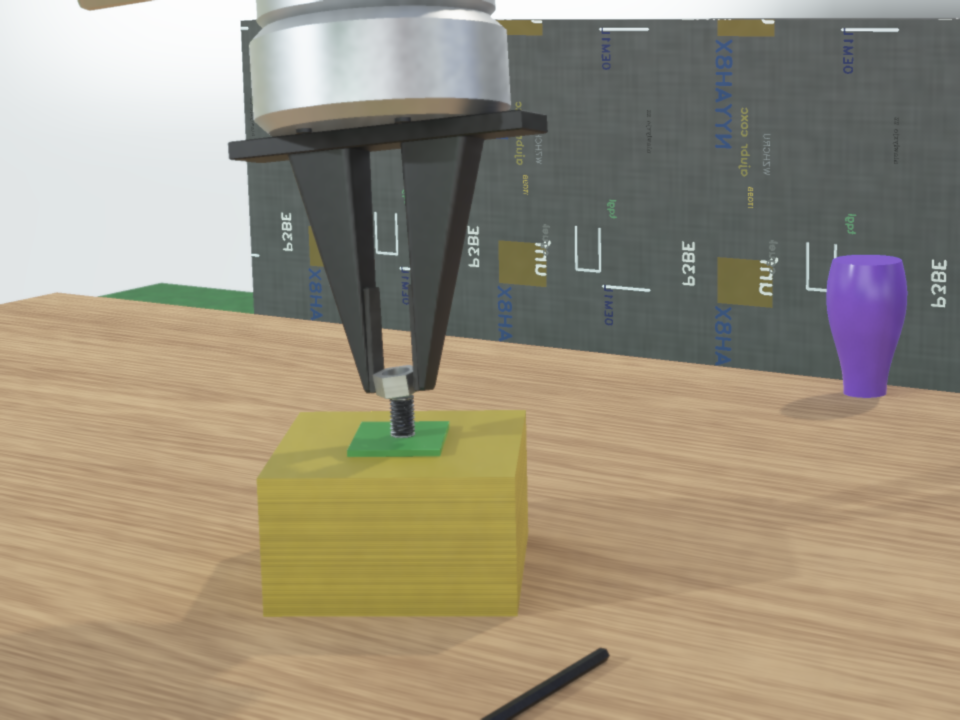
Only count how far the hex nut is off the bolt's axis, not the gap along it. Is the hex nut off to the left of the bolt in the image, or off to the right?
It's off to the left.
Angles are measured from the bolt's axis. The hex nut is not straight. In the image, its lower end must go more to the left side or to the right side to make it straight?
left
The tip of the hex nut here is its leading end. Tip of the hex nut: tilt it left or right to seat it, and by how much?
Left by 8°
